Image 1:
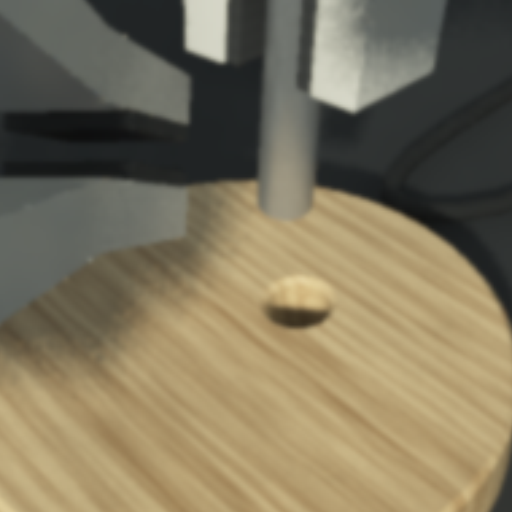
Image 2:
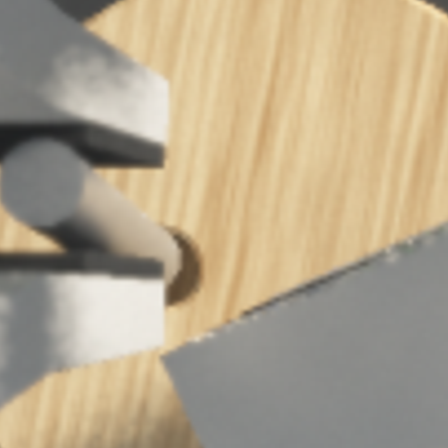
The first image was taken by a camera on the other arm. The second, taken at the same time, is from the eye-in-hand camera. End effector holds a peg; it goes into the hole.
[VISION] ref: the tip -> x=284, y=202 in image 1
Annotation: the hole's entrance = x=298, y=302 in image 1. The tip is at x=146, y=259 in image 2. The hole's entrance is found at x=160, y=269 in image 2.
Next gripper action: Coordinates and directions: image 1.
Tilt the peg's back end 4 deg left and 2 deg farther from the camera, pivoting on its tip. Shift the peg 1.6 mm right and 1.8 mm farther from the camera. Then slide it straight in.
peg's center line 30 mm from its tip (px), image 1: x=297, y=21
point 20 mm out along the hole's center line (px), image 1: x=295, y=200
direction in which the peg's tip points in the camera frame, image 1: [-0.09, 0.75, 0.66]
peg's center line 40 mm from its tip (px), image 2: x=56, y=194
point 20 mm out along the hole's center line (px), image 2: x=129, y=259
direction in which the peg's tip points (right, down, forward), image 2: [0.05, 0.12, 0.99]
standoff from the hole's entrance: 21.2 mm
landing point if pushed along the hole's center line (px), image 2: x=177, y=270
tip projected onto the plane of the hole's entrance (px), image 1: x=288, y=310

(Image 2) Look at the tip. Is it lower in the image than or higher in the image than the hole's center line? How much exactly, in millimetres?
lower, 0.2 mm

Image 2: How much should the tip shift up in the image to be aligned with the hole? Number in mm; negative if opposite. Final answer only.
0.2

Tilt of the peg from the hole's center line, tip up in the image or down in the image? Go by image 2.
down

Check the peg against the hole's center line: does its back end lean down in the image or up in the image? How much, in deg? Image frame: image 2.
up, 5 deg
